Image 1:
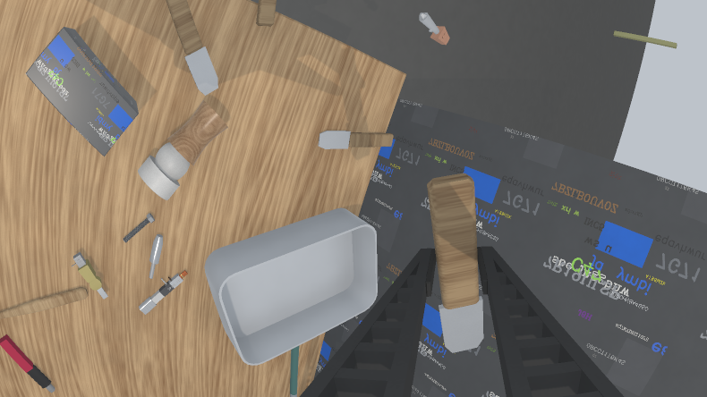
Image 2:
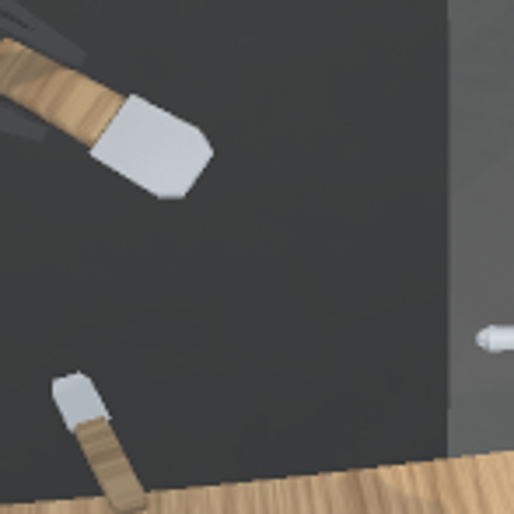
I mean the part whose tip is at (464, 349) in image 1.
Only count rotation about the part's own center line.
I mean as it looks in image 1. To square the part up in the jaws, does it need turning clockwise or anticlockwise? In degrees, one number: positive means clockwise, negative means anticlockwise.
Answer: +12
